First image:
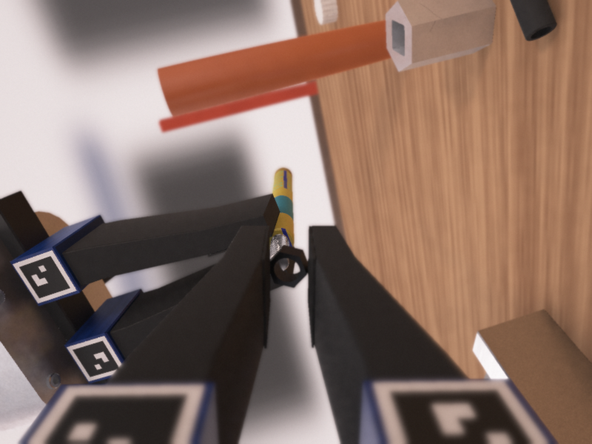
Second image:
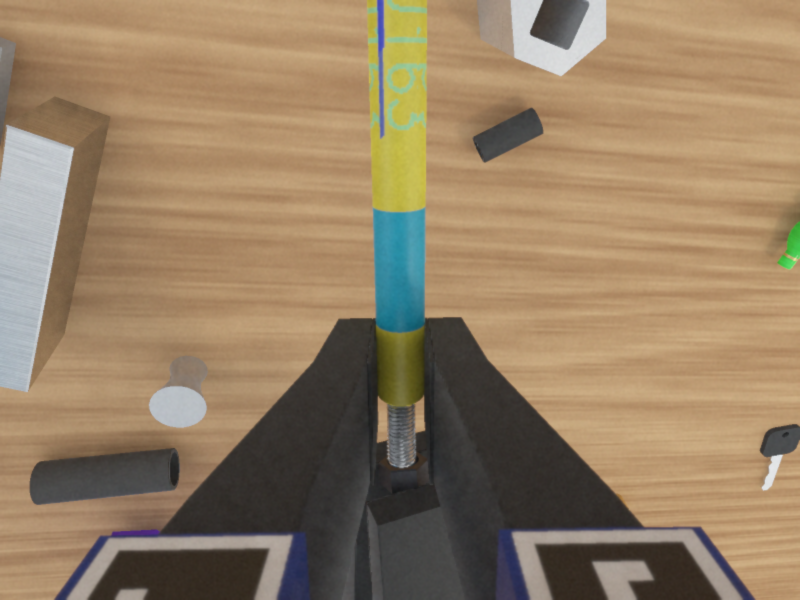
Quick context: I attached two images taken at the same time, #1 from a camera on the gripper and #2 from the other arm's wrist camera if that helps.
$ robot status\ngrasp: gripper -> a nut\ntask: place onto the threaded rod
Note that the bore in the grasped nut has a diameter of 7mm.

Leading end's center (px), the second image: (403, 460)
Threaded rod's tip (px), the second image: (401, 459)
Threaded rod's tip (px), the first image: (278, 262)
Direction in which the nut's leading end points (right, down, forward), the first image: [0.19, -0.31, 0.93]
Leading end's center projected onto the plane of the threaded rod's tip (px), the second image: (403, 447)
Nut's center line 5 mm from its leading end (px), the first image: (286, 270)
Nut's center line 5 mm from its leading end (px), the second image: (404, 481)
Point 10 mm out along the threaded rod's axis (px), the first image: (278, 278)
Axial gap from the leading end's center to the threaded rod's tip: 3 mm
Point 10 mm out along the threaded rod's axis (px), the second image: (402, 496)
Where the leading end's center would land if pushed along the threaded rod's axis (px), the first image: (290, 257)
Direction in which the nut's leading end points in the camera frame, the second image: [-0.08, -0.98, -0.16]
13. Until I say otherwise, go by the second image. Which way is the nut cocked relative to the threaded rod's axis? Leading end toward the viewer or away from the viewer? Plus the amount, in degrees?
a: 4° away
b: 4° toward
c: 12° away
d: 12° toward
c
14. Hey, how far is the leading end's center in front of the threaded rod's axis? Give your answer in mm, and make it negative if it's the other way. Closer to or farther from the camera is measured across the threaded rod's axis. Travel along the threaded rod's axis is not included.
-4
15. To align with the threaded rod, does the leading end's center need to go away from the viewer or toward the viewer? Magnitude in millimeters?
Toward, 4 mm
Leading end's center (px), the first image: (290, 262)
